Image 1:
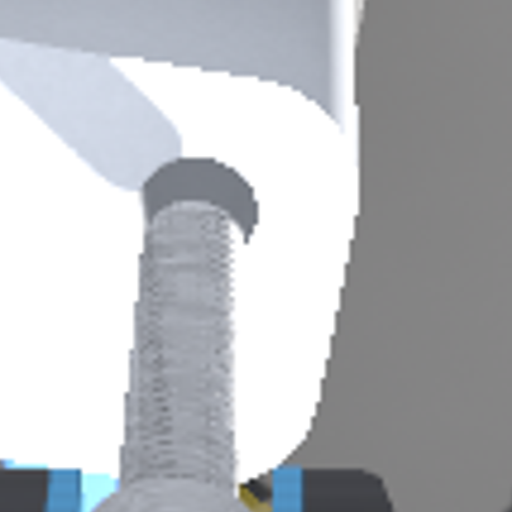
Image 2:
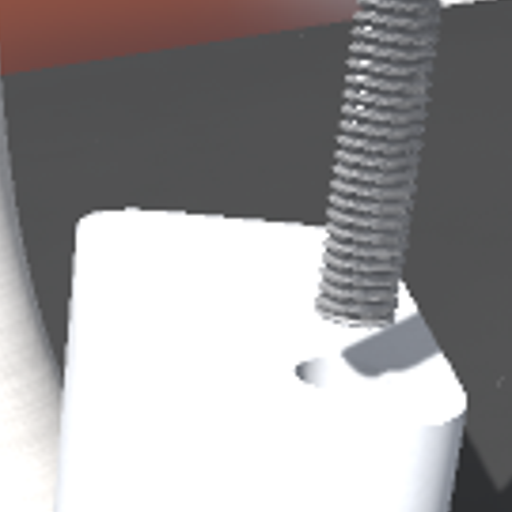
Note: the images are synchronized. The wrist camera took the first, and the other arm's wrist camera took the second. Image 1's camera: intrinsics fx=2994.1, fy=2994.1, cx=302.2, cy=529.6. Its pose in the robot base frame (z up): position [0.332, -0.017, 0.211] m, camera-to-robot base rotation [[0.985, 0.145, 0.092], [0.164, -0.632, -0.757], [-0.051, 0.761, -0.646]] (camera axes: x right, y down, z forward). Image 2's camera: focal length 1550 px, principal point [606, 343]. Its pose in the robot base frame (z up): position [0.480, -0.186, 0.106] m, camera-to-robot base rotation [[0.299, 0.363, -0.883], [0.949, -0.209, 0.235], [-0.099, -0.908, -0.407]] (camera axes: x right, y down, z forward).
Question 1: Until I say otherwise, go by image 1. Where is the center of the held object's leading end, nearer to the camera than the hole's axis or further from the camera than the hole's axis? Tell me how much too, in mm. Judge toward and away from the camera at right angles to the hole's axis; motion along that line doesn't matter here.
nearer, 0.3 mm
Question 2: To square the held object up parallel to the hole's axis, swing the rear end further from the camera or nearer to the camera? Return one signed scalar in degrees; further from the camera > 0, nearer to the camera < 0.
-0.1
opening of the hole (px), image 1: [197, 211]
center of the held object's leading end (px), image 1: [193, 245]
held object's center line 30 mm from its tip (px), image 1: [180, 454]
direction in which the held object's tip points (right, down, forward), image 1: [0.00, -0.54, 0.84]
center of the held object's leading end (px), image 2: [355, 314]
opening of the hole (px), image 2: [343, 375]
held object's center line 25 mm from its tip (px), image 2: [392, 57]
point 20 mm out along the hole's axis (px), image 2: [372, 177]
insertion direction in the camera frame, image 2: [-0.19, 0.93, 0.32]
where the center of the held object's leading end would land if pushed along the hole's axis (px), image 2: [346, 375]
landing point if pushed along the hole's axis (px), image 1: [196, 208]
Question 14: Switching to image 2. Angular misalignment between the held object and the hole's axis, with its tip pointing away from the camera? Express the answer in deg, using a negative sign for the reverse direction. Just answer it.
0.0
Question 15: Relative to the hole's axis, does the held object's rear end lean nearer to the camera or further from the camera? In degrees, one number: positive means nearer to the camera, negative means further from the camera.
0.0
